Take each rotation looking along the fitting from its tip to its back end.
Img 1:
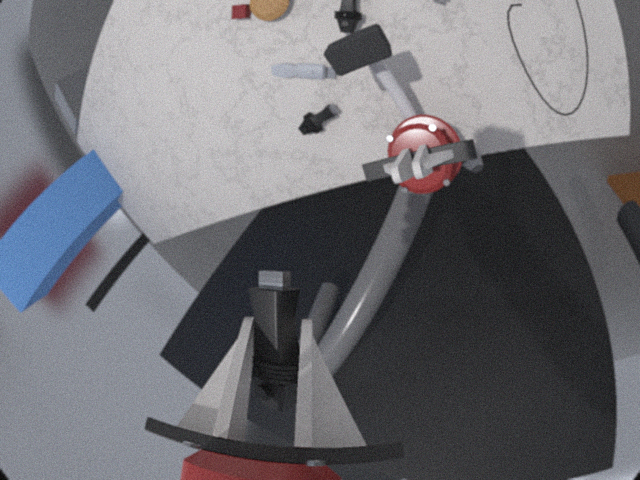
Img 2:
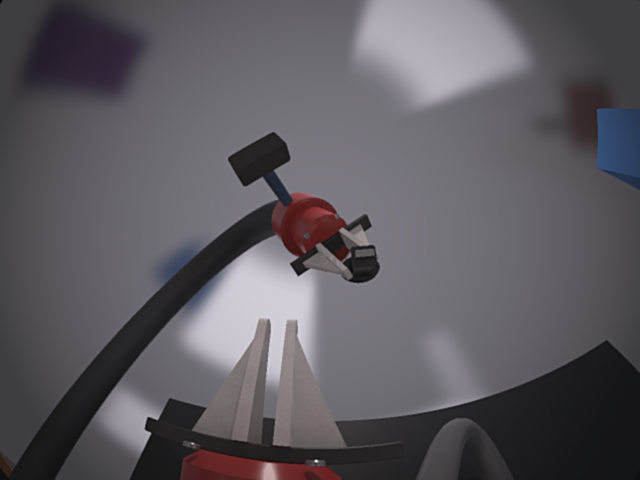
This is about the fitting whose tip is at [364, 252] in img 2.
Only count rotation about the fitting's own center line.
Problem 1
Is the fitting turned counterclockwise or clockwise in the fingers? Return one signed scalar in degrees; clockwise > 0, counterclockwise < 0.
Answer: 31

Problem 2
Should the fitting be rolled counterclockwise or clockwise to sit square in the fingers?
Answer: Counterclockwise
